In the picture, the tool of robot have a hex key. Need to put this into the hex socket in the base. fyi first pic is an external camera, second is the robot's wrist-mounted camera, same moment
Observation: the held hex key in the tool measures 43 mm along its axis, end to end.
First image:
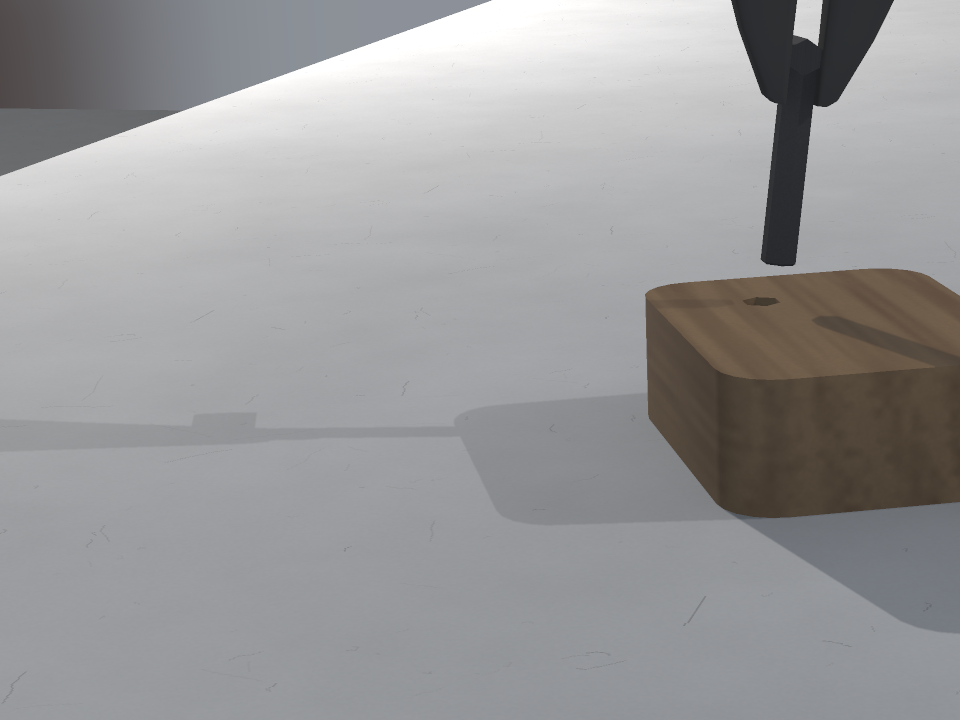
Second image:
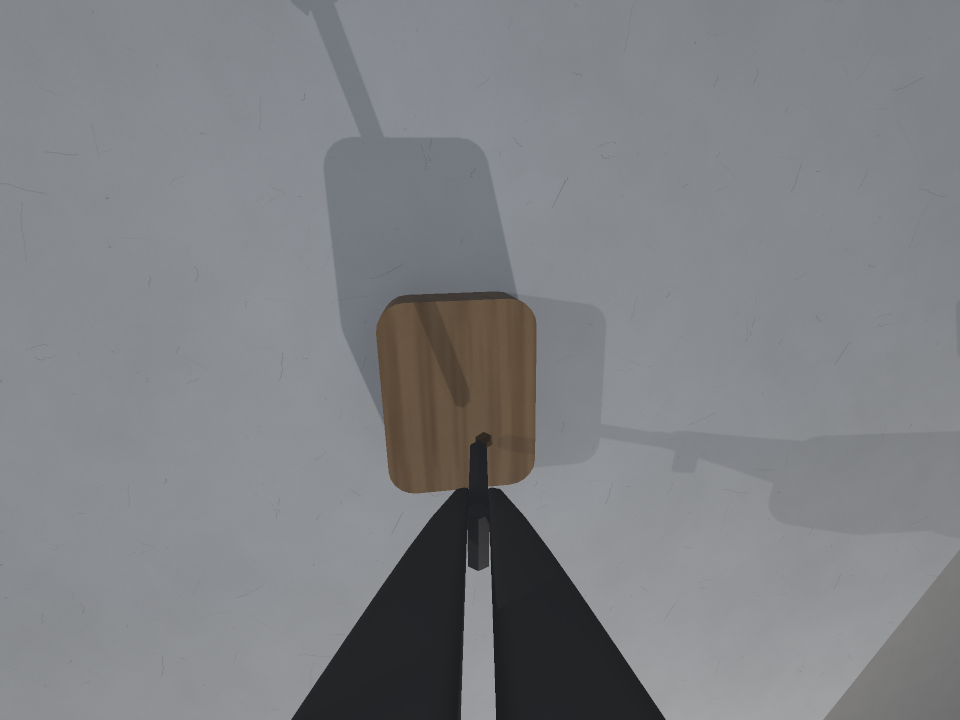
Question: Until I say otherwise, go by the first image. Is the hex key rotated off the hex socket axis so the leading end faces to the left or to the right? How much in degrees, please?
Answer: Left, 6.6°
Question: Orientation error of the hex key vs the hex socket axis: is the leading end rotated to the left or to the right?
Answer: Left
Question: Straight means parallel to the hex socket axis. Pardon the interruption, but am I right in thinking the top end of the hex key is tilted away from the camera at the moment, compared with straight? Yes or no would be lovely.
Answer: Yes
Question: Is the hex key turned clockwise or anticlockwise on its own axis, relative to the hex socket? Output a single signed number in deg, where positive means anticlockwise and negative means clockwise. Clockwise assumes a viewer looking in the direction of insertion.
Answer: -1.2
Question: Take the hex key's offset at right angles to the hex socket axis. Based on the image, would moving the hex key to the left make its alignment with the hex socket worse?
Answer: No
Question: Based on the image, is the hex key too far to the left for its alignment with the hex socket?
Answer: No
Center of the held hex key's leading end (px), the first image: (777, 263)
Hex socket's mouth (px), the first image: (761, 301)
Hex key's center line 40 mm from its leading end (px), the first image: (800, 54)
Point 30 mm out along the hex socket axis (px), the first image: (759, 147)
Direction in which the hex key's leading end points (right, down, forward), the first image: [-0.08, 0.98, 0.20]
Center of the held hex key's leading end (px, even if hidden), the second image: (478, 448)
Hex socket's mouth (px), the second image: (483, 440)
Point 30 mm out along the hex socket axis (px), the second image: (497, 483)
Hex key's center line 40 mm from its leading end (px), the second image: (478, 522)
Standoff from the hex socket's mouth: 7.4 mm
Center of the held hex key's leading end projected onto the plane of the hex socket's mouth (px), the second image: (475, 439)
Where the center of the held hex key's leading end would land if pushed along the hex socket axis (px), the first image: (778, 301)
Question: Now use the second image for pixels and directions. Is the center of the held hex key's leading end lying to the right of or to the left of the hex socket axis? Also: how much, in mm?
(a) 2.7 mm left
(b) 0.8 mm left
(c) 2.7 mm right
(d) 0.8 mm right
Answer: a
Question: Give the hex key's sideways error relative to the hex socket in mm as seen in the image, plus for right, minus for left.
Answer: -2.7 mm
